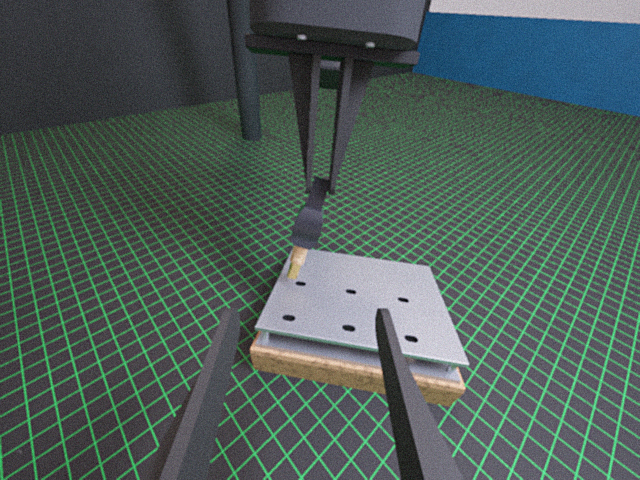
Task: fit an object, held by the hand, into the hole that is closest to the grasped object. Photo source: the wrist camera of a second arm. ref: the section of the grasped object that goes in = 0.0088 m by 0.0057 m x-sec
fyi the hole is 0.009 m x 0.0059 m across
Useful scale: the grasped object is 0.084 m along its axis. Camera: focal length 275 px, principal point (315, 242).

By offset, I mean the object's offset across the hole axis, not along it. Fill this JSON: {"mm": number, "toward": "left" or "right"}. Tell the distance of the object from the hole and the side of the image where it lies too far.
{"mm": 7.6, "toward": "left"}
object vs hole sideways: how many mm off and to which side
7.6 mm, left
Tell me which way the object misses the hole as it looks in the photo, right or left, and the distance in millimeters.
Left, 7.6 millimeters
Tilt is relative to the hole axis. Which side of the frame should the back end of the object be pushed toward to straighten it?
Left
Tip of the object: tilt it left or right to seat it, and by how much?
Right by 12°
